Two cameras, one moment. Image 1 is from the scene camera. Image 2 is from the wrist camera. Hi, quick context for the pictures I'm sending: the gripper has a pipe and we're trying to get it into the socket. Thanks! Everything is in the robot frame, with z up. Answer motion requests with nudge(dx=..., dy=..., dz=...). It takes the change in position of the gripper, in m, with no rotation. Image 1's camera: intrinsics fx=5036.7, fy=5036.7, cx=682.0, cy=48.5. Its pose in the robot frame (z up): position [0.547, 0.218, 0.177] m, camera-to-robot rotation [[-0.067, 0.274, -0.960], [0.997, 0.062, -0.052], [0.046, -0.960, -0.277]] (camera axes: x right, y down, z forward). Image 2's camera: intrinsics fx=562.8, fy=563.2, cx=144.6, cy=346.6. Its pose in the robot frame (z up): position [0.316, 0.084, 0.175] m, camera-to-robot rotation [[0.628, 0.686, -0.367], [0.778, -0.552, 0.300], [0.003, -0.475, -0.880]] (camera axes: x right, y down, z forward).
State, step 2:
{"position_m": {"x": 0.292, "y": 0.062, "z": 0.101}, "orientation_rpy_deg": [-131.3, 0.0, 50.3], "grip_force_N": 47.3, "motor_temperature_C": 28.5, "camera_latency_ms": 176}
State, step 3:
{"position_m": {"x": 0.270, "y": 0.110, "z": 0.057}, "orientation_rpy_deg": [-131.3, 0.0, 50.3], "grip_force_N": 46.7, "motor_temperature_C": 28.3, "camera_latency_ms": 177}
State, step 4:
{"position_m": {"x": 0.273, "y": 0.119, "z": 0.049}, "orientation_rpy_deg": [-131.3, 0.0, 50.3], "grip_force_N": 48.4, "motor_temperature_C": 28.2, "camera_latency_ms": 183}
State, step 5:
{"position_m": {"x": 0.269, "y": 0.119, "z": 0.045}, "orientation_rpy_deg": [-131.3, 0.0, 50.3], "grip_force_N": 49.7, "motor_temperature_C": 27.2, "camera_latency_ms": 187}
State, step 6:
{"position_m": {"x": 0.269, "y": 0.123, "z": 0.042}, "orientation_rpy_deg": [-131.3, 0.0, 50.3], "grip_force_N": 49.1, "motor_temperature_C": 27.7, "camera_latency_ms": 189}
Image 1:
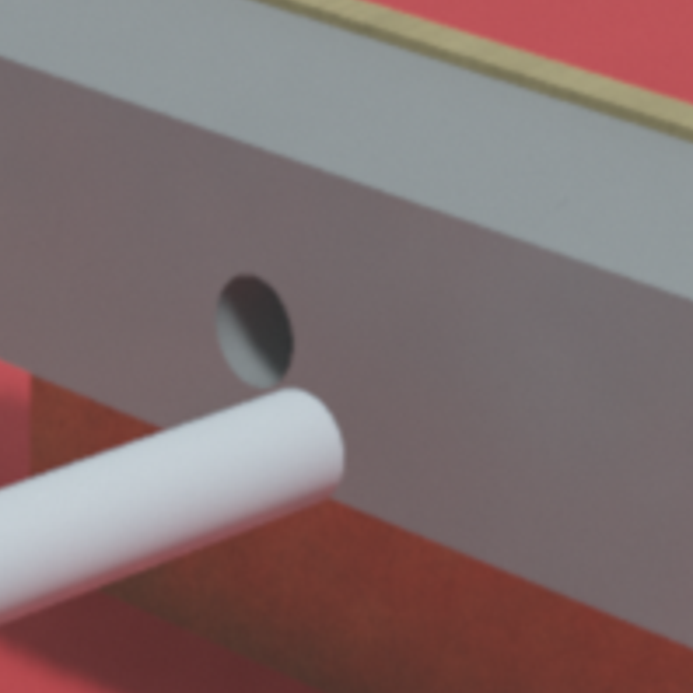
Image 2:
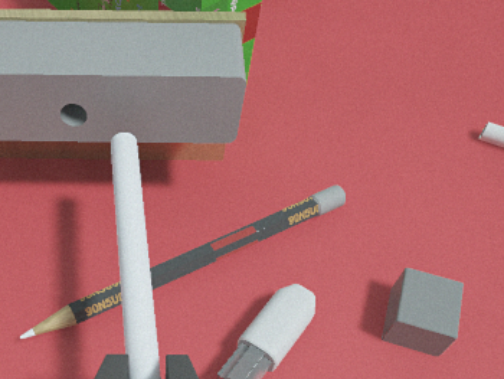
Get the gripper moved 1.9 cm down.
nudge(dx=0.000, dy=0.000, dz=-0.019)
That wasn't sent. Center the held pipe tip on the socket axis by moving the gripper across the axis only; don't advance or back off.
nudge(dx=-0.011, dy=-0.013, dz=0.002)
